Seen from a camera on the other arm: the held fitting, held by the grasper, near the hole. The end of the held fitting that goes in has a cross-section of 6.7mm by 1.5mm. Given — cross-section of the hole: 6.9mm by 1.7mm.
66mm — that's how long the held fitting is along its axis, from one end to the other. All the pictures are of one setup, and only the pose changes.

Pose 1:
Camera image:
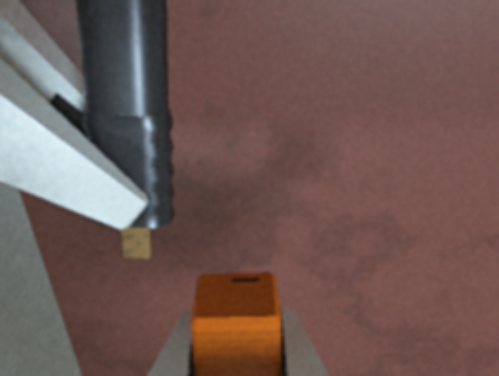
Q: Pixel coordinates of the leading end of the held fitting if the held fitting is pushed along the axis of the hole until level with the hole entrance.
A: [139, 274]

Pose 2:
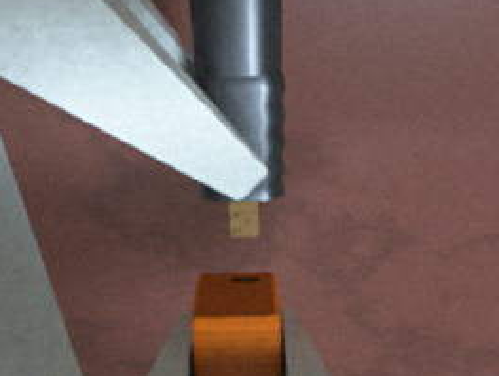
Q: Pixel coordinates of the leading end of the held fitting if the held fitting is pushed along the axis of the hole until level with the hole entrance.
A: [245, 279]

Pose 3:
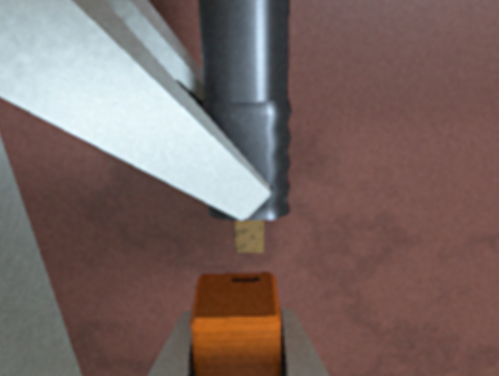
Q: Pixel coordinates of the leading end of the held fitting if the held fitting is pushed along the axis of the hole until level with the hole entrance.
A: [250, 276]
